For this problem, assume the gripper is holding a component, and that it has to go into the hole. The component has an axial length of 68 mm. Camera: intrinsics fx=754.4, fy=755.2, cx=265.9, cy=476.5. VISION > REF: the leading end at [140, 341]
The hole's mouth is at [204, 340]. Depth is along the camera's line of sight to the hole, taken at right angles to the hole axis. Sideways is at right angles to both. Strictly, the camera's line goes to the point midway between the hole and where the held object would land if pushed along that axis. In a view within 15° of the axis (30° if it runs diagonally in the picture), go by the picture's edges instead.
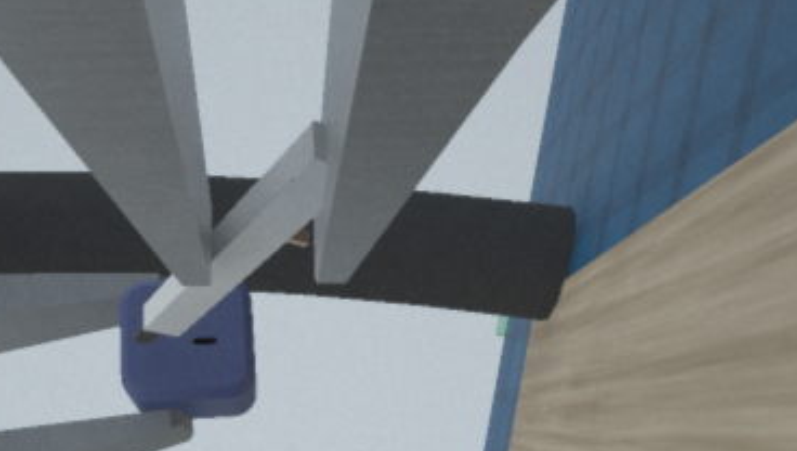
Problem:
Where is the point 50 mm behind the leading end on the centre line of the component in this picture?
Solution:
[262, 221]
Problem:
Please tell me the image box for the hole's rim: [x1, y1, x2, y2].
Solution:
[192, 336, 217, 345]
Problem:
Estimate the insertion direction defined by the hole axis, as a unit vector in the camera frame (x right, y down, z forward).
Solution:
[0.01, 0.17, 0.99]
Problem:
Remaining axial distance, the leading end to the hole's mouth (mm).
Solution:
3.3 mm
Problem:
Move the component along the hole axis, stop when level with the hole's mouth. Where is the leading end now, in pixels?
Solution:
[143, 347]
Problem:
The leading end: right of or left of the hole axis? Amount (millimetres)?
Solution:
left, 11.9 mm
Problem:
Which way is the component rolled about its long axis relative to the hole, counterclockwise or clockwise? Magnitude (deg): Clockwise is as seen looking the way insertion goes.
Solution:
clockwise, 3.2°
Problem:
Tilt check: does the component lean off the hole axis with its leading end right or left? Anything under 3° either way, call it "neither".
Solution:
left
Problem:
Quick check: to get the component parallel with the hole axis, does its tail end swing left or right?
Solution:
left
